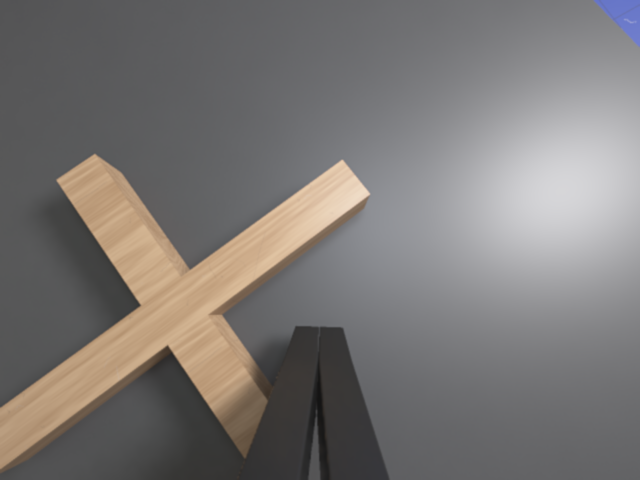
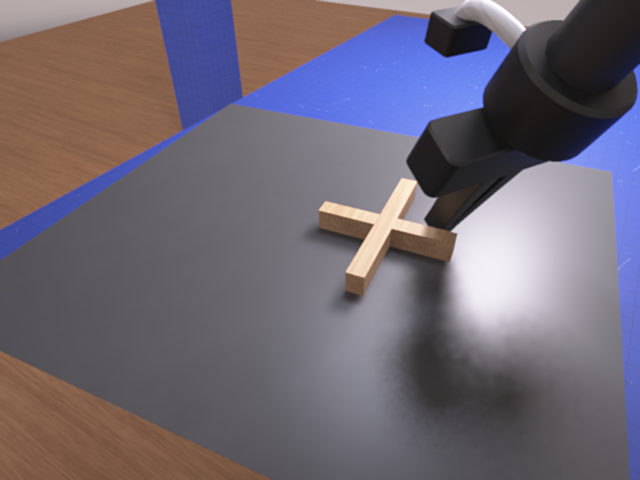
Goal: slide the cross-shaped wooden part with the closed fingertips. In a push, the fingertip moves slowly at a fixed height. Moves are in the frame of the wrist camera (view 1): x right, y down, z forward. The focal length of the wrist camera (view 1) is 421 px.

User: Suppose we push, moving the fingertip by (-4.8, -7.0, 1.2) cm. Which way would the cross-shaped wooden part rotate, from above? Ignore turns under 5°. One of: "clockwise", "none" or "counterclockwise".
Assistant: counterclockwise
